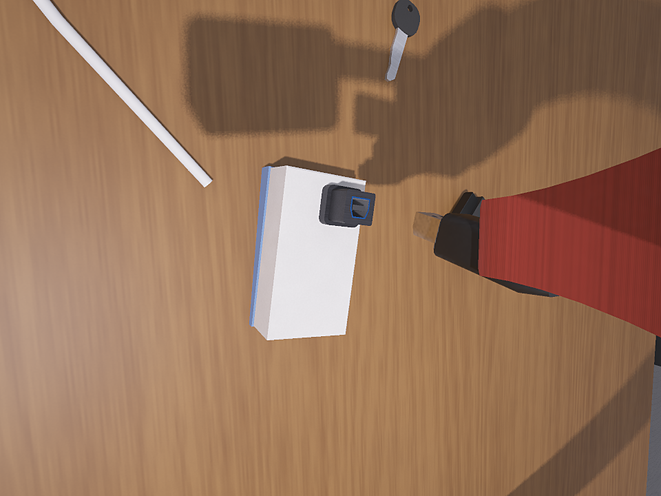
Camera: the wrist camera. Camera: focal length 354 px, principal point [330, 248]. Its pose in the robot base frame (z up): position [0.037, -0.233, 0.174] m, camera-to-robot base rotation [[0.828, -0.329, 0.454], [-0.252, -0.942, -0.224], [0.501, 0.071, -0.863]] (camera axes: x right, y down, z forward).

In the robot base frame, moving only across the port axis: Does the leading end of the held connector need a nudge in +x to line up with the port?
Yes
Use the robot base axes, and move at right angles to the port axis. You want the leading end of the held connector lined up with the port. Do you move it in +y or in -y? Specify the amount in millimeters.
+y, 0.7 mm
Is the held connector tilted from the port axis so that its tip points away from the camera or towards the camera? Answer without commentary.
Towards
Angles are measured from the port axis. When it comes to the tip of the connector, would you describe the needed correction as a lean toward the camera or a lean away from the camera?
Away
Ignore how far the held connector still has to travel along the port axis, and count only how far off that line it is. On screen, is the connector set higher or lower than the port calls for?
lower
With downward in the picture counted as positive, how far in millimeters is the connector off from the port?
+3.3 mm
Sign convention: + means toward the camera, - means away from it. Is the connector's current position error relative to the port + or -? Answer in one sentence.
The error is +.
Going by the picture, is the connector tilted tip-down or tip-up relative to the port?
tip-up
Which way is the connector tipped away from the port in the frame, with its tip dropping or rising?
rising
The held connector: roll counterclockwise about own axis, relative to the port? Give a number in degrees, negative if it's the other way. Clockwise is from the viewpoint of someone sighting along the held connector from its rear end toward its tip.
+3
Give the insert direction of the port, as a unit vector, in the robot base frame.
[0.03, 0.07, -1.00]
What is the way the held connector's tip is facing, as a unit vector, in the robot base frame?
[0.04, 0.25, -0.97]
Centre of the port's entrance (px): [359, 208]
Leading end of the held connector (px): [421, 223]
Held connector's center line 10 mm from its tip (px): [446, 232]
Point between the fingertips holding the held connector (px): [501, 238]
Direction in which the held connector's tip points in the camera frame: [-0.51, -0.32, 0.80]
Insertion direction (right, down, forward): [-0.49, -0.14, 0.86]
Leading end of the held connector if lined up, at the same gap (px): [437, 214]
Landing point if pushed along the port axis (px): [346, 214]
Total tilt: 11 deg
